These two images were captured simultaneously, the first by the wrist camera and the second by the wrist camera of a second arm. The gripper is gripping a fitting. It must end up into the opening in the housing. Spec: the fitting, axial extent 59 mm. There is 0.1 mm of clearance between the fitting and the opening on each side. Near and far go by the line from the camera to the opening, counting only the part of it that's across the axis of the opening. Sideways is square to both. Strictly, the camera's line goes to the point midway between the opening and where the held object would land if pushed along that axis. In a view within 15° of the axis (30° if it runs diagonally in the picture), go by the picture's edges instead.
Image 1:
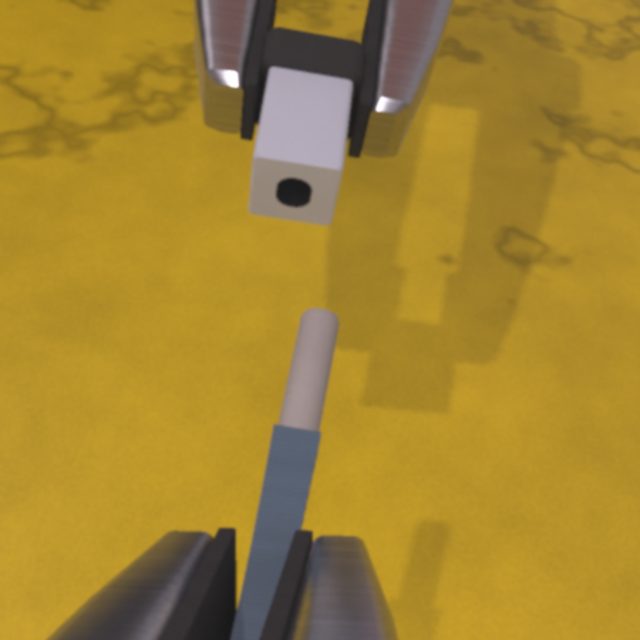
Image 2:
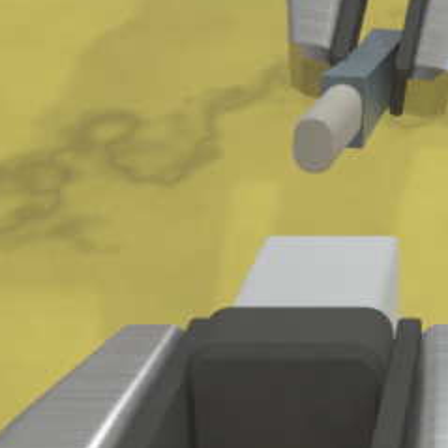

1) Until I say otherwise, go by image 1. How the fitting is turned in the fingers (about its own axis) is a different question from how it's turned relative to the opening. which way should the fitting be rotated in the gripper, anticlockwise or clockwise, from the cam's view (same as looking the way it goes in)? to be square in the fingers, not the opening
anticlockwise

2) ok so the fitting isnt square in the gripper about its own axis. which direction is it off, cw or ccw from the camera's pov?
cw

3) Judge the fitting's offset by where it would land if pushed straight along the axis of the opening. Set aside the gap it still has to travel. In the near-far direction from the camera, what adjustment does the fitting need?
Move it farther from the camera.

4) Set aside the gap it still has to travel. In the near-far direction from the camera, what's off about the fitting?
It's too near the camera.

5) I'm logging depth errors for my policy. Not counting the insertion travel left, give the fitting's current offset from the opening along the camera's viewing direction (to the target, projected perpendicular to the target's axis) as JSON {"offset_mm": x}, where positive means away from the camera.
{"offset_mm": -8.7}

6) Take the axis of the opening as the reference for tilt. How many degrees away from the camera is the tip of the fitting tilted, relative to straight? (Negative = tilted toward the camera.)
-4°

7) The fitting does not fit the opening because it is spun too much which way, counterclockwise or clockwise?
counterclockwise

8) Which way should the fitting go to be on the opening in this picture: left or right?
left

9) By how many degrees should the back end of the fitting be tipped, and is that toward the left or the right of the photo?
4°, toward the right.

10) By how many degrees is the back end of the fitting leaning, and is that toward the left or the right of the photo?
4°, toward the left.
